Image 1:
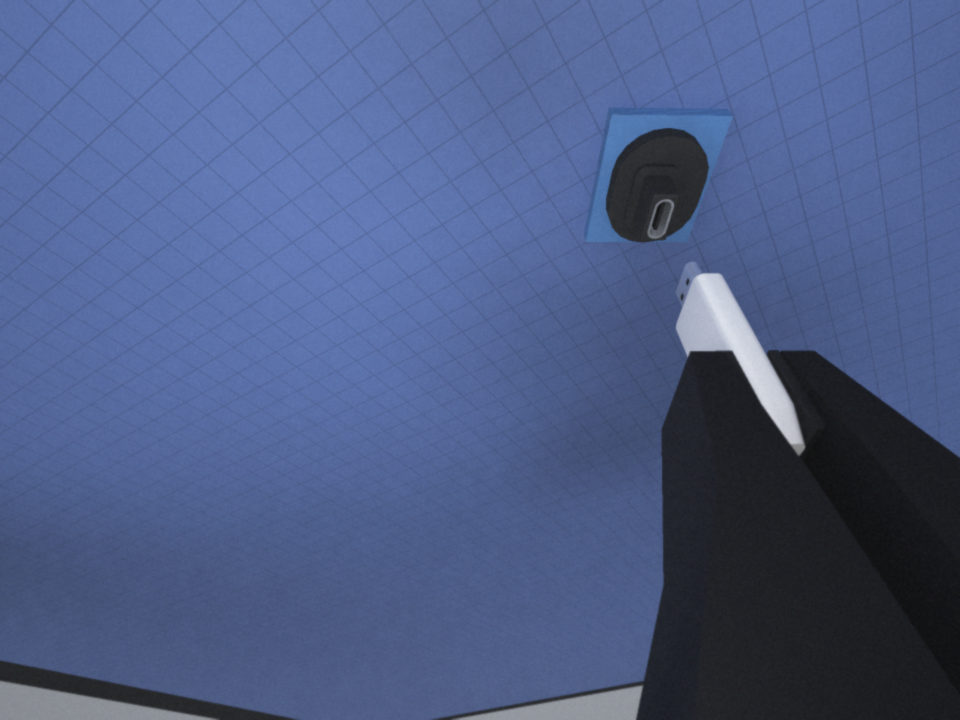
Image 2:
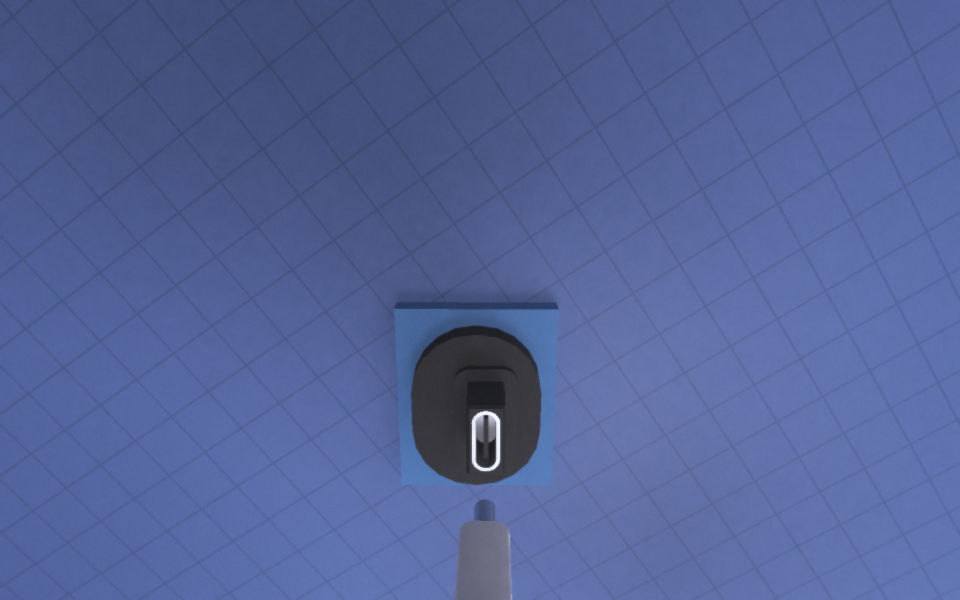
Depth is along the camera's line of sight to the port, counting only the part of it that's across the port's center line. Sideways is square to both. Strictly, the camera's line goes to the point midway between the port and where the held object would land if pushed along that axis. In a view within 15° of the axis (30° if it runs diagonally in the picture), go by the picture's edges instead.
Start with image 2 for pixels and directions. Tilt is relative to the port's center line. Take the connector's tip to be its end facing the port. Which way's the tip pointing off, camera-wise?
Toward the camera.
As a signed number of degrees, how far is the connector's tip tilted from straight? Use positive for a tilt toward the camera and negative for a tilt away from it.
+2°
